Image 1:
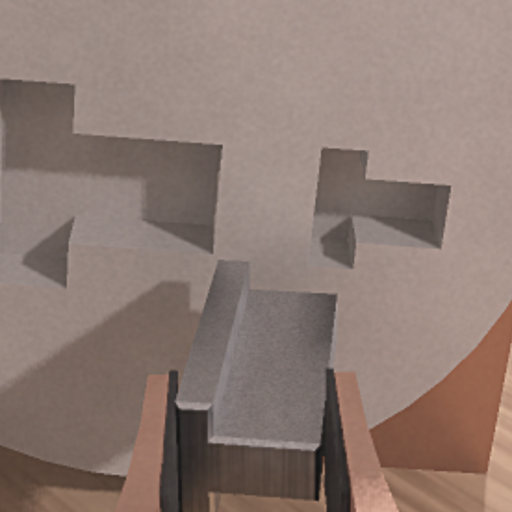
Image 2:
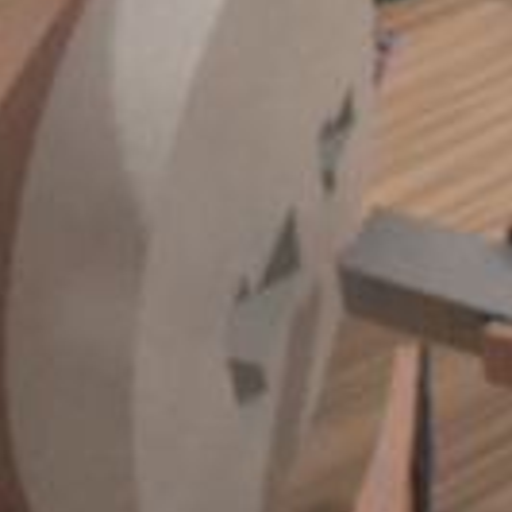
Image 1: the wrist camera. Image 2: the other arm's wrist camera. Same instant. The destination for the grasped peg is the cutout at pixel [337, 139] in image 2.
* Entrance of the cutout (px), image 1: [380, 212]
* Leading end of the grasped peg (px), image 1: [278, 313]
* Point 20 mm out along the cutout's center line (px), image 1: [400, 296]
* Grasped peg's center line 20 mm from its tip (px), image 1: [259, 408]
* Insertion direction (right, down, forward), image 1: [0.00, -0.36, 0.93]
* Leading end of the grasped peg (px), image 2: [356, 252]
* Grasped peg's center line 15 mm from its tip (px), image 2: [445, 279]
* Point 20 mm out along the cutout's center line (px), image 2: [461, 161]
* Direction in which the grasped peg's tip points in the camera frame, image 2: [-0.94, -0.24, 0.25]
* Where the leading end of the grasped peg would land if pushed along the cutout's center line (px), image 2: [320, 244]
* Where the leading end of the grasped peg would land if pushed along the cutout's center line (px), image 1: [276, 288]
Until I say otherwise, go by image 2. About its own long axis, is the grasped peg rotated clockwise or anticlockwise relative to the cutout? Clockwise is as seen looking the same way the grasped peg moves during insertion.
Anticlockwise
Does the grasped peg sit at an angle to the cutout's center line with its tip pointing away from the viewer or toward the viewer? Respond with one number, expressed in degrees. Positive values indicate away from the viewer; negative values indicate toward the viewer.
5
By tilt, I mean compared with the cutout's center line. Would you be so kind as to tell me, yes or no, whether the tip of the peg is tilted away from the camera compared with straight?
Yes
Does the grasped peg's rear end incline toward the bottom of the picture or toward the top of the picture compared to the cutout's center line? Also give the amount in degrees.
6° down
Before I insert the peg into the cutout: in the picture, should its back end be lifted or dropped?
Lifted
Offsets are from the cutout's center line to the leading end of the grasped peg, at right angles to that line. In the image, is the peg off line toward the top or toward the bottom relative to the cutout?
Toward the bottom
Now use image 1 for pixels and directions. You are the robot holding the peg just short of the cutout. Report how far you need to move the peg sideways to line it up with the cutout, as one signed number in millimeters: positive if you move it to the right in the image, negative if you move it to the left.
+14.3 mm
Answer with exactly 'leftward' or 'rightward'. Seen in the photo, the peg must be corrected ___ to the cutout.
rightward
